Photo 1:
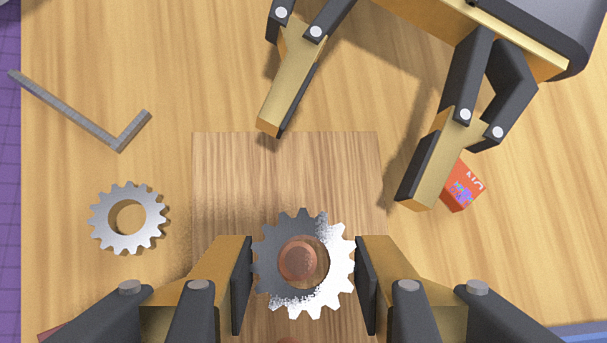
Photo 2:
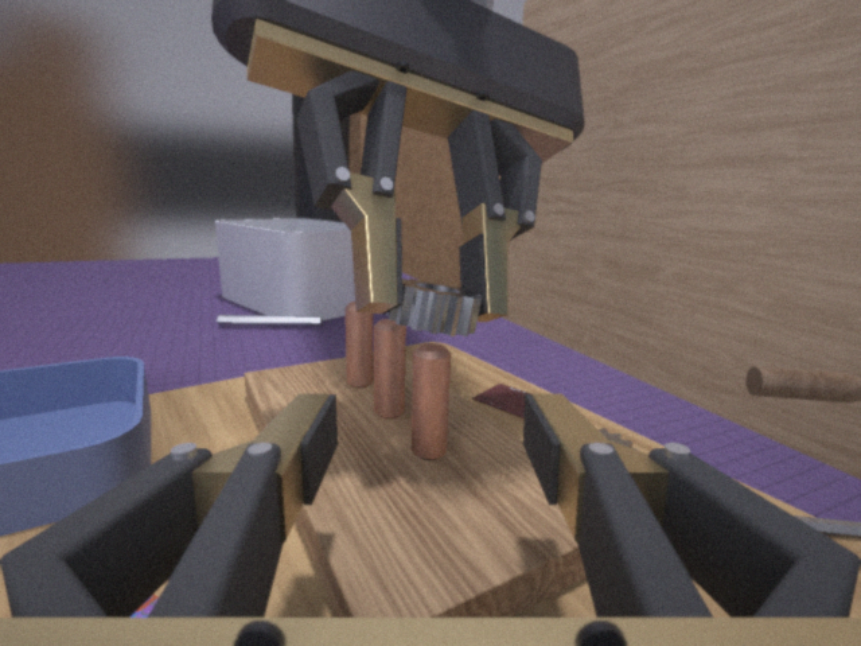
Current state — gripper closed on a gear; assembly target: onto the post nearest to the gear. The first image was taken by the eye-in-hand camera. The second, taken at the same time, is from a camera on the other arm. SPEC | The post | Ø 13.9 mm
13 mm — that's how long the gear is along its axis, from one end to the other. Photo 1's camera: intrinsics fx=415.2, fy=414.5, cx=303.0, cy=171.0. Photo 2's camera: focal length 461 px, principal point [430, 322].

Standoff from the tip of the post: 9 mm

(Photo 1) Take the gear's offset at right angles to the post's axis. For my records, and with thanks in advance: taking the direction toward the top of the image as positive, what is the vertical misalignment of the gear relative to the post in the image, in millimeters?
-1 mm

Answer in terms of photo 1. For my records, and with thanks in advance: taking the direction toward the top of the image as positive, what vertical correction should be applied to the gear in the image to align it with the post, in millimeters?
+1 mm

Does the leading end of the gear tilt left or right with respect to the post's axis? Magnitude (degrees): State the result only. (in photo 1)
9.6° right
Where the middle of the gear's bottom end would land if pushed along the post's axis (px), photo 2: [430, 346]
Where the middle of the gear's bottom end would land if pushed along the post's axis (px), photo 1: [299, 264]
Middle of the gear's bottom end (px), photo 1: [303, 263]
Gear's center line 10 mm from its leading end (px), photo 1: [303, 262]
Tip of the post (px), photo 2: [432, 347]
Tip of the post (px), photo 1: [298, 260]
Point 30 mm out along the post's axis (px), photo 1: [315, 256]
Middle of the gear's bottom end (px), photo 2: [431, 323]
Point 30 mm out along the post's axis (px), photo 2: [435, 266]
